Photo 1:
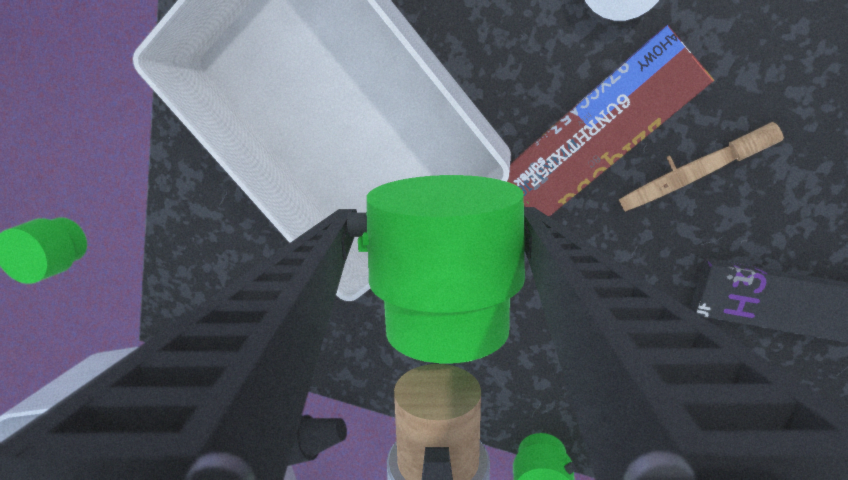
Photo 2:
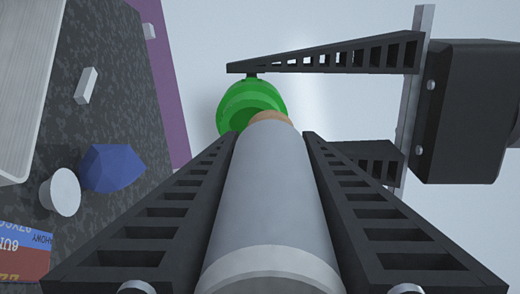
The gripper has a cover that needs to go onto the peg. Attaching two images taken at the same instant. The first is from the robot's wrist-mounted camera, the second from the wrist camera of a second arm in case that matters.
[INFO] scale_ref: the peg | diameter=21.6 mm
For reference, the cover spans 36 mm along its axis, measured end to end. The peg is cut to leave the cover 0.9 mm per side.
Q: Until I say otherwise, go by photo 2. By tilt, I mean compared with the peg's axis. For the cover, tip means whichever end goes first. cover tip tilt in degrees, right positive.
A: 3
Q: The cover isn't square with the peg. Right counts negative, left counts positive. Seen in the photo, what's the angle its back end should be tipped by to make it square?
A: -3°
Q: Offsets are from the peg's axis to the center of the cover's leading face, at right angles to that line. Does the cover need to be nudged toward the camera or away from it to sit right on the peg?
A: Toward it
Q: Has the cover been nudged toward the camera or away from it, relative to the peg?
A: Away from it
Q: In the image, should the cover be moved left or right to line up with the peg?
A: Right
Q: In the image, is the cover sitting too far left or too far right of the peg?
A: Left
